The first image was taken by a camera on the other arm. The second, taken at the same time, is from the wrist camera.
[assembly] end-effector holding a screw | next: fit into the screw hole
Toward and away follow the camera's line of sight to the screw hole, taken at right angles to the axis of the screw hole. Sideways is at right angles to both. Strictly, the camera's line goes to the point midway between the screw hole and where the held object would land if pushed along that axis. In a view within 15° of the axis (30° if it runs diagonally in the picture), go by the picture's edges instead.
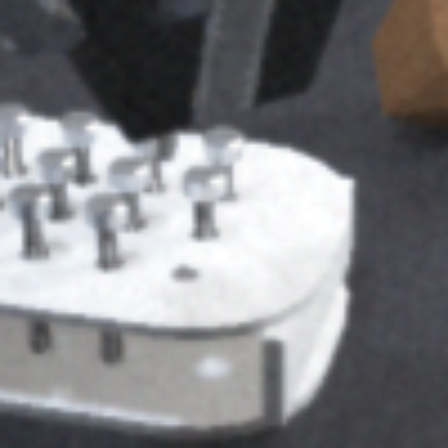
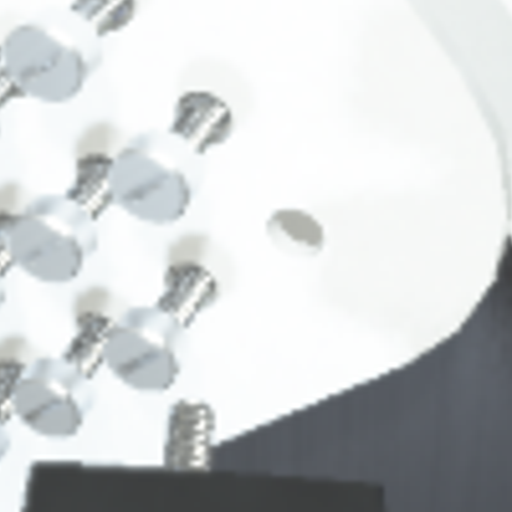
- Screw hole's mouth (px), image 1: (183, 273)

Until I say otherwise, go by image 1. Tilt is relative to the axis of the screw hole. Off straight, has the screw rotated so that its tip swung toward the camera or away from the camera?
Away from the camera

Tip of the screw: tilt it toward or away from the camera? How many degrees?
Toward, 18°

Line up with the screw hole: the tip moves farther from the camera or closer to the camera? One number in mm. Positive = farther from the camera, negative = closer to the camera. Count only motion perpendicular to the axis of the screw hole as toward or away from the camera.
+1

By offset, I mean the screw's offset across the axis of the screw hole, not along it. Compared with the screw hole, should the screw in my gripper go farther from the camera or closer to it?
It should go farther from the camera.
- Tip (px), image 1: (165, 156)

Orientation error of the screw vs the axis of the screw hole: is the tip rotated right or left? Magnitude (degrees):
Can't tell exactly from this view: somewhere between 13° left and 21° right. A closer look or another angle would help.
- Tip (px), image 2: (191, 412)
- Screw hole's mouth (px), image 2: (295, 233)
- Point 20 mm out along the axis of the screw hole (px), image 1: (180, 138)

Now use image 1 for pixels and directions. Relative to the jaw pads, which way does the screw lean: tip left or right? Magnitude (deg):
Unclear from this view: probably between 13° left and 32° right. A closer look or another angle would help.
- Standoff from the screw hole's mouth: 18 mm
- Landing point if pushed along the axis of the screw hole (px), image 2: (291, 258)

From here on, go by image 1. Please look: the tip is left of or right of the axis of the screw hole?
Left

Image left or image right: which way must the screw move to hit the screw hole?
Image right
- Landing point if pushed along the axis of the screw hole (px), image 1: (168, 278)
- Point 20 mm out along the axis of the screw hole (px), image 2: (182, 405)
